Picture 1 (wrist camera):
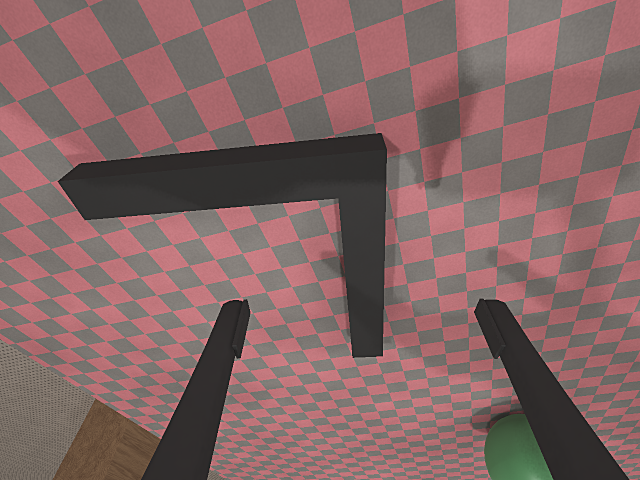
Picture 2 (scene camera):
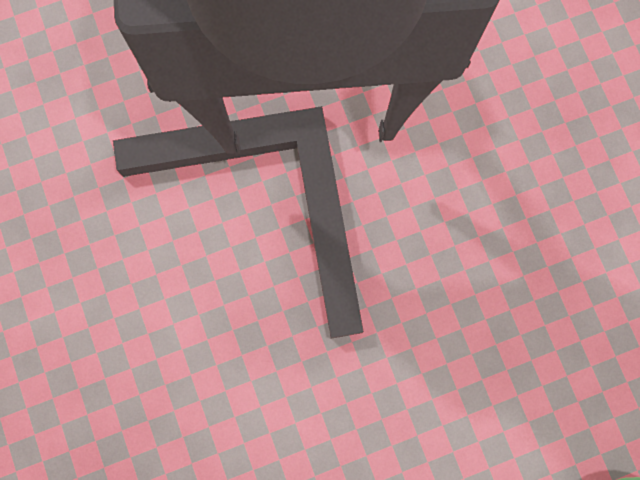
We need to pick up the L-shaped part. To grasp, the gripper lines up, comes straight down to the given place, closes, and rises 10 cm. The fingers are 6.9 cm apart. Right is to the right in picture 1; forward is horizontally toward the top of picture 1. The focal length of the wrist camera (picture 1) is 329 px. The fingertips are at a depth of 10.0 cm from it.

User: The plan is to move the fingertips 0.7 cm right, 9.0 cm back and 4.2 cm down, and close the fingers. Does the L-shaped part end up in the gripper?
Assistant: Yes.
